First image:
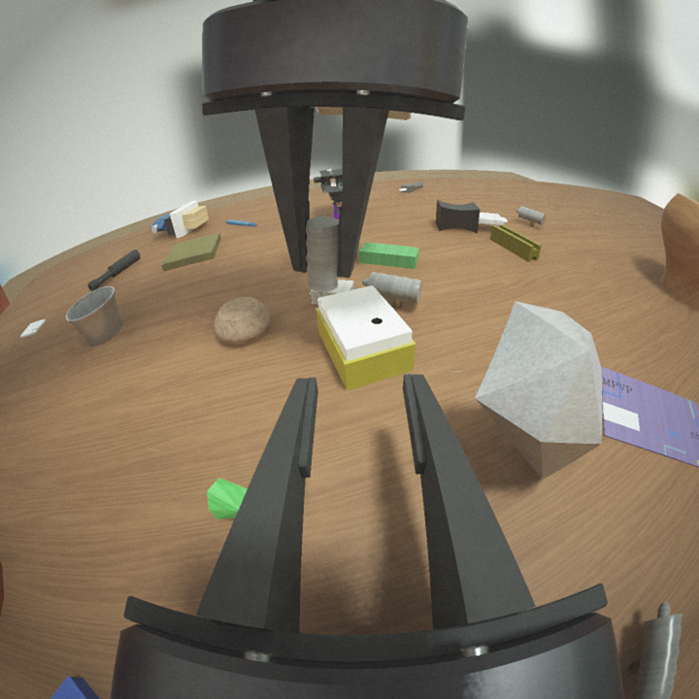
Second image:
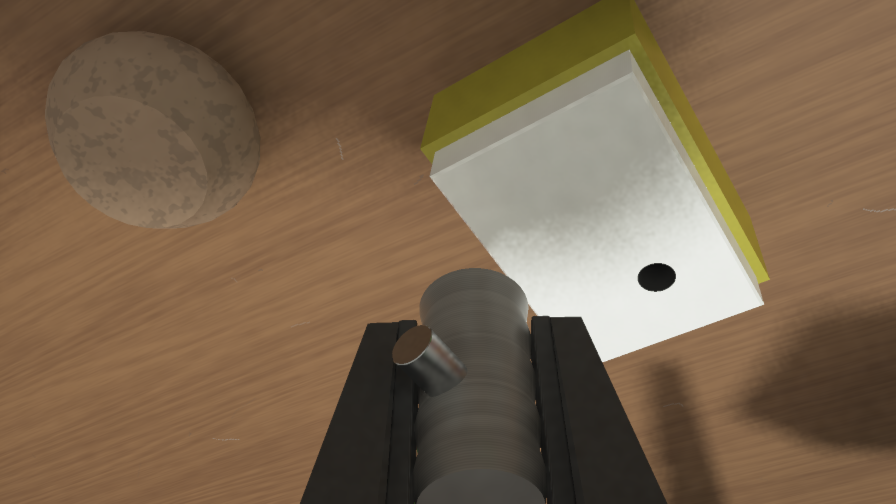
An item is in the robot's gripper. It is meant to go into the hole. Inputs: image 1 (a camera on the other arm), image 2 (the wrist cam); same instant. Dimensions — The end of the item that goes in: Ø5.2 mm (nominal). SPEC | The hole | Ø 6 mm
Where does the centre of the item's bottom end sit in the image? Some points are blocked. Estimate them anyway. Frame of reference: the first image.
(322, 294)

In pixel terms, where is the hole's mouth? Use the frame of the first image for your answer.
(376, 321)

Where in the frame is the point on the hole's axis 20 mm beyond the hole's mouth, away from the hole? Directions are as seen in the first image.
(376, 285)

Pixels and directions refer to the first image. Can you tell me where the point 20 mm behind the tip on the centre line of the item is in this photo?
(322, 258)

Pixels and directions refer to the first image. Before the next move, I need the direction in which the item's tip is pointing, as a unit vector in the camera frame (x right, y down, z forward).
[-0.05, 0.74, 0.67]

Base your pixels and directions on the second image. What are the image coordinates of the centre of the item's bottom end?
(472, 282)

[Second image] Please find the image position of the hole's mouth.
(656, 277)

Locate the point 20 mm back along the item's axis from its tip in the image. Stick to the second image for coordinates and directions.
(476, 383)

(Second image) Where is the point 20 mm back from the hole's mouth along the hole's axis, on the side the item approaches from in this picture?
(670, 370)

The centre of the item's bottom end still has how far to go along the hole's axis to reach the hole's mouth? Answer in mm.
9.8 mm

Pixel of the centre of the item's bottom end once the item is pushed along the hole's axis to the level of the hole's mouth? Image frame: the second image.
(478, 241)

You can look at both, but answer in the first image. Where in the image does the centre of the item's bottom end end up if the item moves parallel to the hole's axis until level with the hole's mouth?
(324, 310)

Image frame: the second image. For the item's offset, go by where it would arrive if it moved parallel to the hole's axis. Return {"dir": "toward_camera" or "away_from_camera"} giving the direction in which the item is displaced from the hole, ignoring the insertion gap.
{"dir": "toward_camera"}

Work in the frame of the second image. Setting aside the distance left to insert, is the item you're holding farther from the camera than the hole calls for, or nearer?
Nearer

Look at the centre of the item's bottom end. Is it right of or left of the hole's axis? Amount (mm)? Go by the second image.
27.7 mm left

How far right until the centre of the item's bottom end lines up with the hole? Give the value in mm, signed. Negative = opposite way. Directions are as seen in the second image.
27.7

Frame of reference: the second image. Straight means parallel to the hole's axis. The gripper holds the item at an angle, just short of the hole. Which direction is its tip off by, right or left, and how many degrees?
Left, 6 degrees

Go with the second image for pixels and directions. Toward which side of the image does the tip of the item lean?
Left

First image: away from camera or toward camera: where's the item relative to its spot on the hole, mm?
away from camera, 12.4 mm

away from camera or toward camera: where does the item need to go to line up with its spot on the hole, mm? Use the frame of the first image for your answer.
toward camera, 12.4 mm
